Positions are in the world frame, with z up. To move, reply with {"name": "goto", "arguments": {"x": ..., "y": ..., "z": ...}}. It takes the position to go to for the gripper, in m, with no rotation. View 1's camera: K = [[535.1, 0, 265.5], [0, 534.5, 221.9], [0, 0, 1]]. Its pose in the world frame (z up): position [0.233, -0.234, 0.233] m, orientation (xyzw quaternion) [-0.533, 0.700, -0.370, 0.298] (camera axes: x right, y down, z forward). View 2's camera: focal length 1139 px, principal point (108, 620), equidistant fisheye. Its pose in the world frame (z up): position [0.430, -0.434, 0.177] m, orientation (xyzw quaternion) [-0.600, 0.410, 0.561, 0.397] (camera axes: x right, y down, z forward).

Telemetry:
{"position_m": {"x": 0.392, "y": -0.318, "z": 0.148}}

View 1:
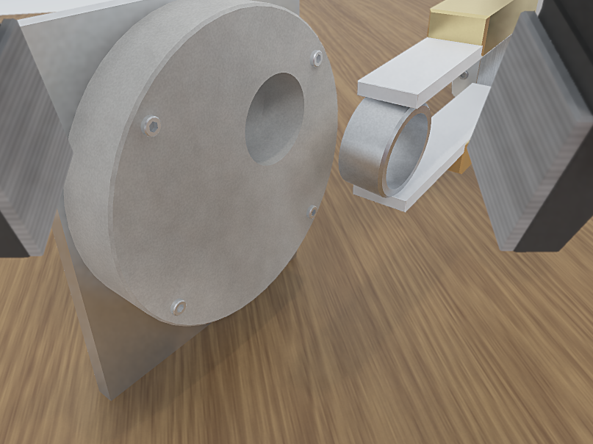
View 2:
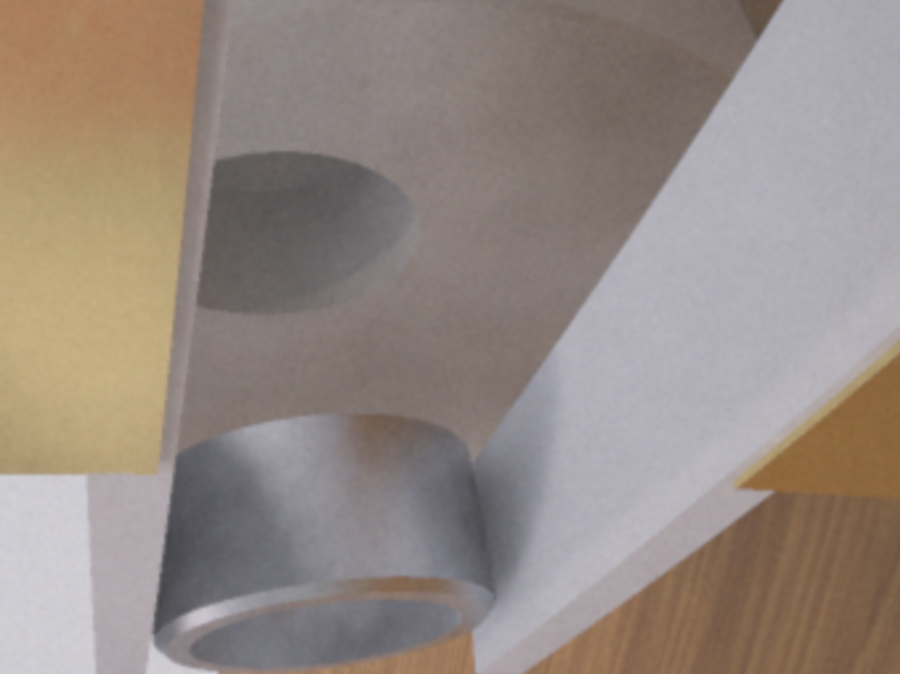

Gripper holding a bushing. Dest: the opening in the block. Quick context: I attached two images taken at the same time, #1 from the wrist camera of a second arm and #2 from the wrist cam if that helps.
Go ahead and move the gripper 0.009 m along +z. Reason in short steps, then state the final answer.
Now at {"x": 0.392, "y": -0.318, "z": 0.148}
Move by {"x": 0.000, "y": 0.000, "z": 0.009}
x: 0.392 + 0.000 = 0.392
y: -0.318 + 0.000 = -0.318
z: 0.148 + 0.009 = 0.157
So: {"name": "goto", "arguments": {"x": 0.392, "y": -0.318, "z": 0.157}}
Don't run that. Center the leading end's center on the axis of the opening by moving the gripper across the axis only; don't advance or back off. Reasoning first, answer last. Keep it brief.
Now at {"x": 0.392, "y": -0.318, "z": 0.148}
Move by {"x": -0.005, "y": 0.006, "z": 0.000}
x: 0.392 - 0.005 = 0.387
y: -0.318 + 0.006 = -0.312
z: 0.148 + 0.000 = 0.148
So: {"name": "goto", "arguments": {"x": 0.387, "y": -0.312, "z": 0.148}}
